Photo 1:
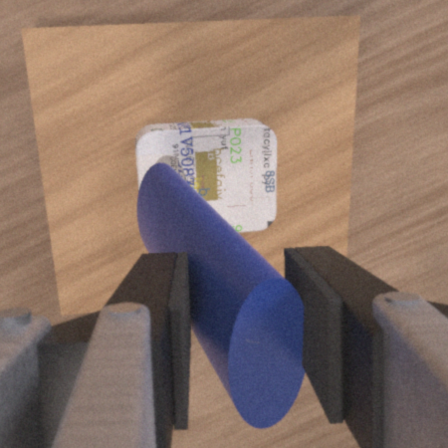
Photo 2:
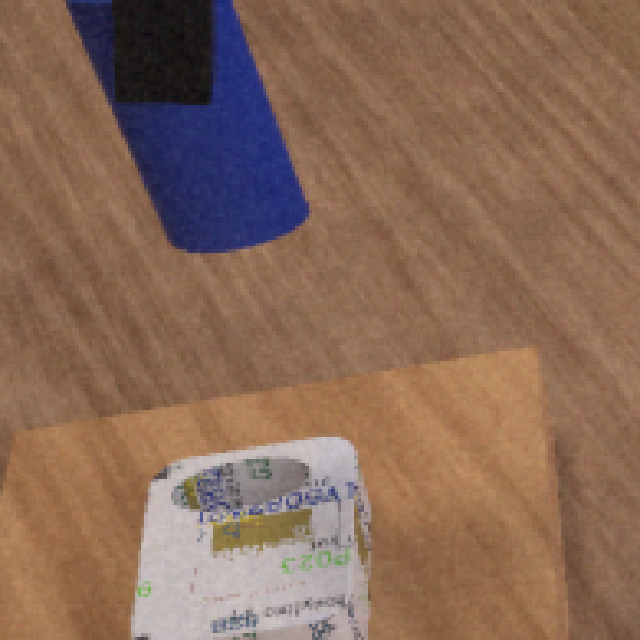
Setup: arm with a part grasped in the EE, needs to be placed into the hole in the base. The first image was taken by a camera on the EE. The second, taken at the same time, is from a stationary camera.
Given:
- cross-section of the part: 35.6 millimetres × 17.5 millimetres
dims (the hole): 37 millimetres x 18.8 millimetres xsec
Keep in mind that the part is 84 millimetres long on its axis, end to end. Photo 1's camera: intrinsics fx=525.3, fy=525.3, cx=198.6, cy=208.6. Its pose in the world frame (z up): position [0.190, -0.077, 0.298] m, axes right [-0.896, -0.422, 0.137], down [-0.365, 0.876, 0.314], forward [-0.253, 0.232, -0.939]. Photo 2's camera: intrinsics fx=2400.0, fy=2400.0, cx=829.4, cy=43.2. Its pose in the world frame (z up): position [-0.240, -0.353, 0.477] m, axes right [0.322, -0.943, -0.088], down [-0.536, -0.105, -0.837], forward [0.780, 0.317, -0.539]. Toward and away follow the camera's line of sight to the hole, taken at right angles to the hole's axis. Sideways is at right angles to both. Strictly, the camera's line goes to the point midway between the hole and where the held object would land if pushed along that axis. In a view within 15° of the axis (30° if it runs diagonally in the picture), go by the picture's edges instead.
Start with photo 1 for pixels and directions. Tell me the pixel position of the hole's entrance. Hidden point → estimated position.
x=168, y=192

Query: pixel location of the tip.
x=162, y=212

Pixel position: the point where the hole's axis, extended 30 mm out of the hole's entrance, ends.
x=174, y=211

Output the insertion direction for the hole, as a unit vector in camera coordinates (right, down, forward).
[-0.14, -0.31, 0.94]

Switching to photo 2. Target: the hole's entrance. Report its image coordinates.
x=240, y=484

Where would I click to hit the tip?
x=239, y=224

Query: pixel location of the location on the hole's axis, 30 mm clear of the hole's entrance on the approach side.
x=215, y=397

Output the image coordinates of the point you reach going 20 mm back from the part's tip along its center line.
x=216, y=169

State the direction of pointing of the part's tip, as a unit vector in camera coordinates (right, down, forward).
[0.10, 0.72, 0.68]

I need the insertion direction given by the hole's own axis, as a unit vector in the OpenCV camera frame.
[0.09, 0.84, 0.54]

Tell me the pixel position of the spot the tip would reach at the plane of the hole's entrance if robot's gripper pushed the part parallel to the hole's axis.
x=302, y=454

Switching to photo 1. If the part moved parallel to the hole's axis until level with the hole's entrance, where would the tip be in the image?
x=150, y=161

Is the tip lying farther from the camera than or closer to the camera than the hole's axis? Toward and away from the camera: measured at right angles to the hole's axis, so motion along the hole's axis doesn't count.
closer

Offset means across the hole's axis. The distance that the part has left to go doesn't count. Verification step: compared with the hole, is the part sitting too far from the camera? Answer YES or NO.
NO

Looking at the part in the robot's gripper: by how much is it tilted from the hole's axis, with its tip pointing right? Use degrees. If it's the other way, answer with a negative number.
-10

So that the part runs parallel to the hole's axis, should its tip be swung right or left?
right

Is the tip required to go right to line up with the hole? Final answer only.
yes

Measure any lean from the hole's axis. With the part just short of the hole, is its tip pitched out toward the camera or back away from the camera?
Out toward the camera
